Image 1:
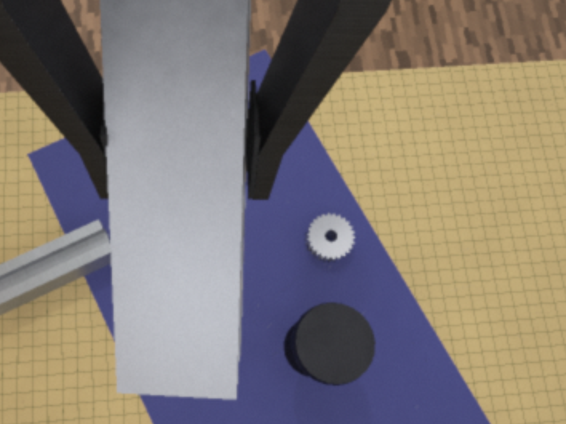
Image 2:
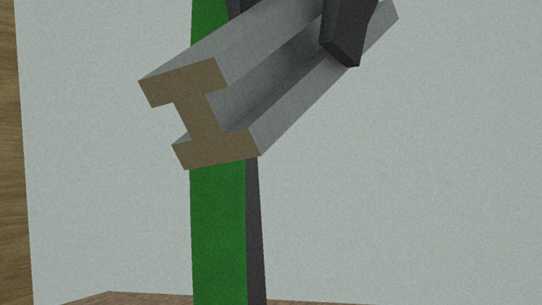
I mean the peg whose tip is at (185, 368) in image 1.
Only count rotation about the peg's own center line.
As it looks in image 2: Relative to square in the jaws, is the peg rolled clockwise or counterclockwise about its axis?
Counterclockwise
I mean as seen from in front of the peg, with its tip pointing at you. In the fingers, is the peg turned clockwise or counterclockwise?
Counterclockwise
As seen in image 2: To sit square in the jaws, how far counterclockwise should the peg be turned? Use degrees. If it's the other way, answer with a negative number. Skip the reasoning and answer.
-6
